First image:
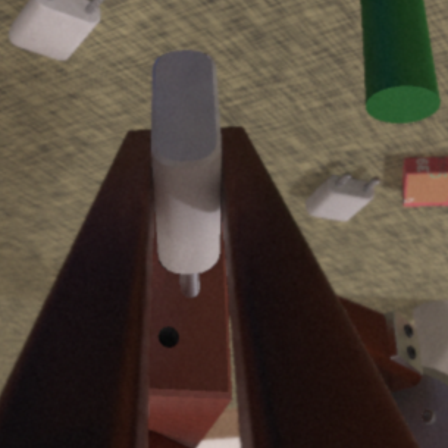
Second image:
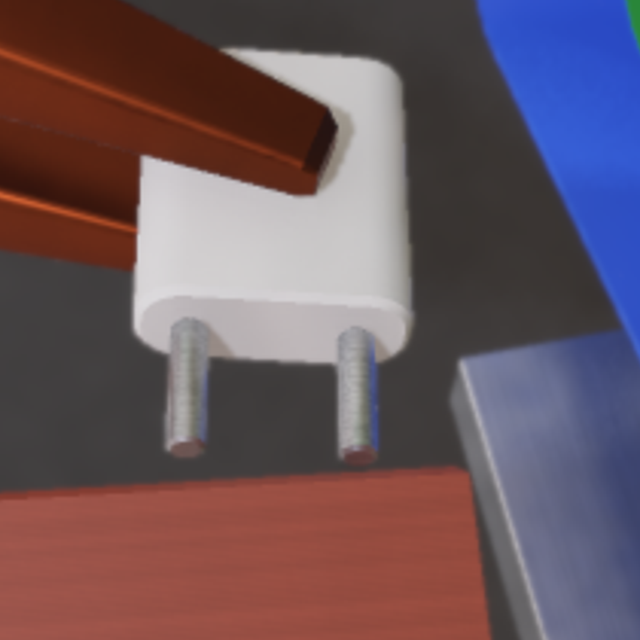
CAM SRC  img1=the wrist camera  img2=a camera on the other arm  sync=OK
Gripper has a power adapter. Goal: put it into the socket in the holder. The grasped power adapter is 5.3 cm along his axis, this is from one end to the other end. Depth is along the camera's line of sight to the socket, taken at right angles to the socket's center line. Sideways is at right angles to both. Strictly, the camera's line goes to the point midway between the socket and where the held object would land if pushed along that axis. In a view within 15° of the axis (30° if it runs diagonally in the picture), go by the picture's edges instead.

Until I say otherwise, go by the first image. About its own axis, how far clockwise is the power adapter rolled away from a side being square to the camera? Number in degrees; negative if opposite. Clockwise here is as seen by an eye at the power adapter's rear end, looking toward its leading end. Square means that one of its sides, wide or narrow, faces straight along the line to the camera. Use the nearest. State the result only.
0

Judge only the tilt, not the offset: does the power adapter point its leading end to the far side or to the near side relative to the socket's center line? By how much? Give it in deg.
near side, 1 degree

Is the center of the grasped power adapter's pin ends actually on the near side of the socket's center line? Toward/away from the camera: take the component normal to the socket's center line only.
no

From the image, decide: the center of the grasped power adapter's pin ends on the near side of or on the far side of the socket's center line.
far side
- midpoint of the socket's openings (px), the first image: (168, 297)
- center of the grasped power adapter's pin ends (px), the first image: (189, 254)
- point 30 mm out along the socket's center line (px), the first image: (196, 236)
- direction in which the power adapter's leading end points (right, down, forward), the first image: [-0.01, 0.76, 0.65]
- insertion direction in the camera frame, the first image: [-0.24, 0.67, 0.70]
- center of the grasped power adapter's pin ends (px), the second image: (272, 454)
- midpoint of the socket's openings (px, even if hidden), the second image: (197, 516)
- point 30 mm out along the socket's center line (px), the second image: (176, 264)
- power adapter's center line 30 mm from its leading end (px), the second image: (273, 235)
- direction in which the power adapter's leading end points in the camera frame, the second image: [0.00, 0.87, -0.50]
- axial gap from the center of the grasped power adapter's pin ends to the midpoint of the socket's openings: 5.5 mm
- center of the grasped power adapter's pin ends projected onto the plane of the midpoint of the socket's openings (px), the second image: (277, 502)
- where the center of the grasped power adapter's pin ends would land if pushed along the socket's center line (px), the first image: (184, 264)

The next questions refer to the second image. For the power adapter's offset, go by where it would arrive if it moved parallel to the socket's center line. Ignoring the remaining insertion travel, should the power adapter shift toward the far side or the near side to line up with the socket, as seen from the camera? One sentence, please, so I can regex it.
It should shift toward the far side.
